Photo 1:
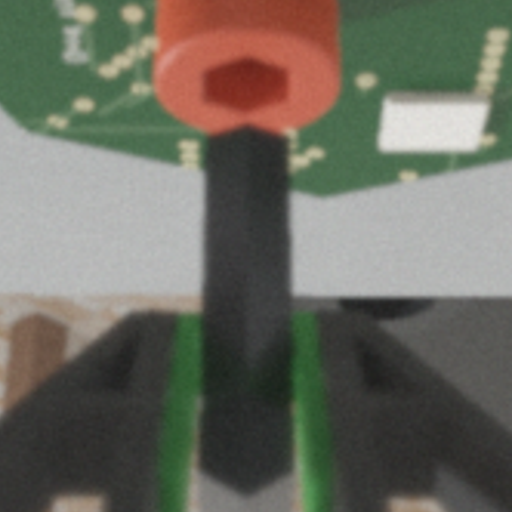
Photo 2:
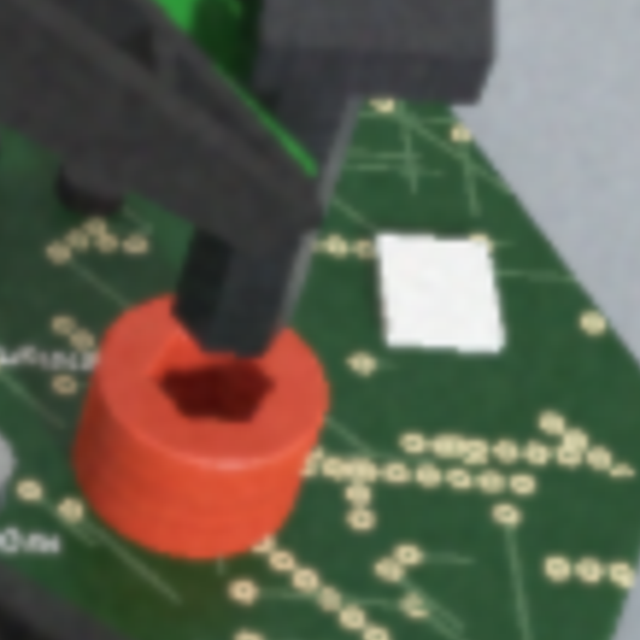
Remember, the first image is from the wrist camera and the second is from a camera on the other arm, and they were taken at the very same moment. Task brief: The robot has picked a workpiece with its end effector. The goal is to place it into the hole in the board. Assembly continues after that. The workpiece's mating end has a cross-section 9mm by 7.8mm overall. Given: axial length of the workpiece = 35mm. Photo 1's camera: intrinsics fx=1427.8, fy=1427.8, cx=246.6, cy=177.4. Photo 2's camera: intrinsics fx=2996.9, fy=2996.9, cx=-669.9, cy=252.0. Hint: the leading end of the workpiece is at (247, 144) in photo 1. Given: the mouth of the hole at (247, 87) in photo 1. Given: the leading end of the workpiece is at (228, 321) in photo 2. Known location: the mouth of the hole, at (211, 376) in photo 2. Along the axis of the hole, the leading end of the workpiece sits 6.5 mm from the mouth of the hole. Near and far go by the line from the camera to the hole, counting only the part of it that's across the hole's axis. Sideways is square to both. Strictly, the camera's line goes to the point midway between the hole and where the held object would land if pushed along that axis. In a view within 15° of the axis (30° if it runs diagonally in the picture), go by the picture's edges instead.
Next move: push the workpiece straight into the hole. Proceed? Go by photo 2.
Yes. It's lined up and straight, so guide it straight in.
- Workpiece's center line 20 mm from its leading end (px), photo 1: (246, 343)
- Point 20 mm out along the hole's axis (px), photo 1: (246, 275)
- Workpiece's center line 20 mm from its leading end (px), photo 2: (284, 139)
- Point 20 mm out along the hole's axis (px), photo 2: (266, 202)
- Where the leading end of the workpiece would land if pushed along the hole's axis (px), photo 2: (211, 375)
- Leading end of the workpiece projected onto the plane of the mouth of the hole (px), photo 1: (248, 87)
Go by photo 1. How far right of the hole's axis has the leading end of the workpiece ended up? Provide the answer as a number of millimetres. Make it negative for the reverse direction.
+0.1
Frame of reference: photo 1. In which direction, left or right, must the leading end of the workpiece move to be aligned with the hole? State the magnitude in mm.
0.1 mm left
